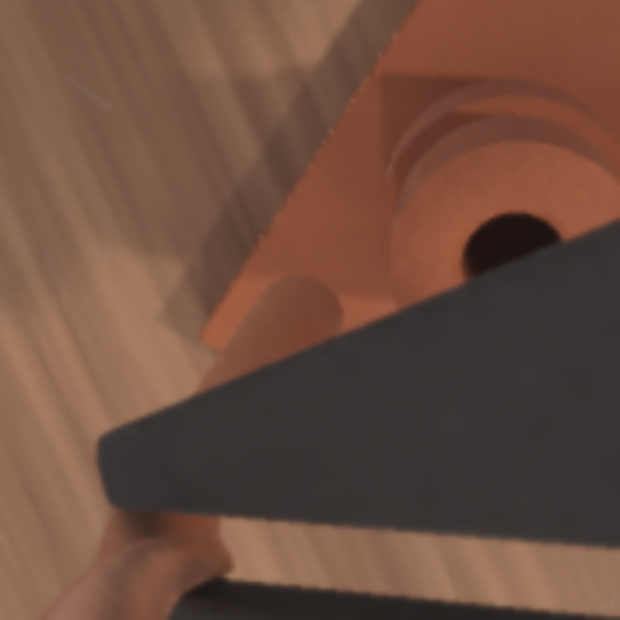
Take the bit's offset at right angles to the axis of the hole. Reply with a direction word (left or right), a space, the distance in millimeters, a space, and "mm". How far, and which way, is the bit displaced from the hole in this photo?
left 19 mm

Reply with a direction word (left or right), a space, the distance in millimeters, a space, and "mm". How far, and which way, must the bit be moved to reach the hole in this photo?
right 19 mm

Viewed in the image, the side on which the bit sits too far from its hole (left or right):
Left

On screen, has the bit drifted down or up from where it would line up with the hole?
Down

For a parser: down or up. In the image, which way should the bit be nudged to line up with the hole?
up

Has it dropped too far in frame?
Yes

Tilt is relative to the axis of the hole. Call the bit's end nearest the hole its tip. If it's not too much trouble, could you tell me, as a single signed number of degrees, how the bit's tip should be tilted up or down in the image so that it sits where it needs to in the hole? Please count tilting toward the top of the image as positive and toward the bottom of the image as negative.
-2°

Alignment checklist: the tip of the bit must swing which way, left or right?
left

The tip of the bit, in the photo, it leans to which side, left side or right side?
right
